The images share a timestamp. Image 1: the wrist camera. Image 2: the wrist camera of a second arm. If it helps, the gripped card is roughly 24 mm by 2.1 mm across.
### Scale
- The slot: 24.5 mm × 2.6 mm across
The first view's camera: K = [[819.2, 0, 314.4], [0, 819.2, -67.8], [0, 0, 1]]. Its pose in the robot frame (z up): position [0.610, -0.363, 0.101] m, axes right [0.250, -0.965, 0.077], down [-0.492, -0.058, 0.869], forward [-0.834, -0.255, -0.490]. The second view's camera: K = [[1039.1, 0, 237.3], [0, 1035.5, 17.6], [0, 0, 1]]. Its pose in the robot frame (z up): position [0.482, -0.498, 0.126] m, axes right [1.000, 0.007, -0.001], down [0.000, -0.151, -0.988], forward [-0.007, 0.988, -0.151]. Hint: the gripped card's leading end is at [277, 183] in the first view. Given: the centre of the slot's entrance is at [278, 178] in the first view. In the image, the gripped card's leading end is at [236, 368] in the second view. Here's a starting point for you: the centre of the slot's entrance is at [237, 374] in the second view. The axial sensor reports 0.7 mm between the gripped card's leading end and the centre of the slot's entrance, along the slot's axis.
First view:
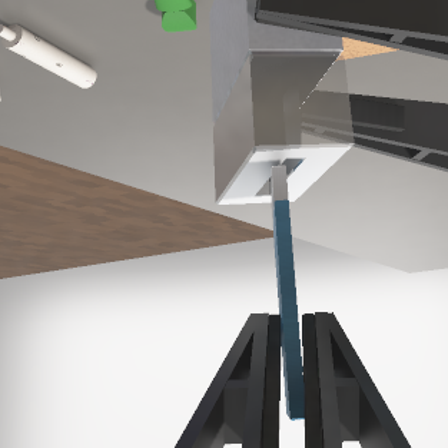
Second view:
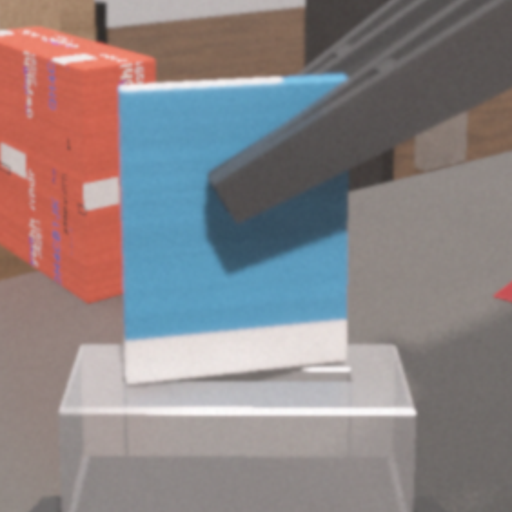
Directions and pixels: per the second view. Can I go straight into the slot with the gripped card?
Not yet. Twist the gripped card 12° clockwise, as seen from its back end. Then slide it straight in.
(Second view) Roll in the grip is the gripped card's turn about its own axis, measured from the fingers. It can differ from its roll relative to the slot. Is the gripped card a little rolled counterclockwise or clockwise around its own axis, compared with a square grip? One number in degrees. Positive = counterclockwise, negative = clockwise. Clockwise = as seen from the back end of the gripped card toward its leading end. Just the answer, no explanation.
-1
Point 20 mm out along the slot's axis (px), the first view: [287, 317]
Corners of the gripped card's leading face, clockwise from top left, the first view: [271, 165], [285, 164], [283, 198], [270, 199]
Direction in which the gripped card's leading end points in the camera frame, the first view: [-0.10, -0.87, 0.48]
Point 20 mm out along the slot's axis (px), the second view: [237, 198]
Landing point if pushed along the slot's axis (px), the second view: [236, 374]
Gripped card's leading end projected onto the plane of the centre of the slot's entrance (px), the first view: [277, 178]
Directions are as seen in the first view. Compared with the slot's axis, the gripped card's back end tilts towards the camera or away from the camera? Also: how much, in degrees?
0°
